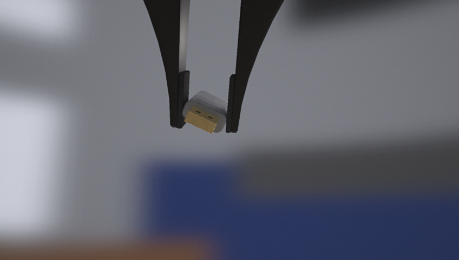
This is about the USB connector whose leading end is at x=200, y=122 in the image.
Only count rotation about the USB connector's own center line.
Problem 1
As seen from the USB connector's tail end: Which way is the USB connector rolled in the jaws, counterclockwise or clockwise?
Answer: counterclockwise

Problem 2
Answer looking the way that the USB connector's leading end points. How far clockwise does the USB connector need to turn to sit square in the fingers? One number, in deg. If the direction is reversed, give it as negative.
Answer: 20.5

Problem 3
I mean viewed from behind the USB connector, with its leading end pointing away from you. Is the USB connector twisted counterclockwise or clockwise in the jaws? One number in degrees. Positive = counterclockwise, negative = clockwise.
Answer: 20.5

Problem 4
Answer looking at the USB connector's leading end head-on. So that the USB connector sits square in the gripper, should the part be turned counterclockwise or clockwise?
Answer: counterclockwise

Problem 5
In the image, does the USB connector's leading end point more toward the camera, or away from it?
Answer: toward
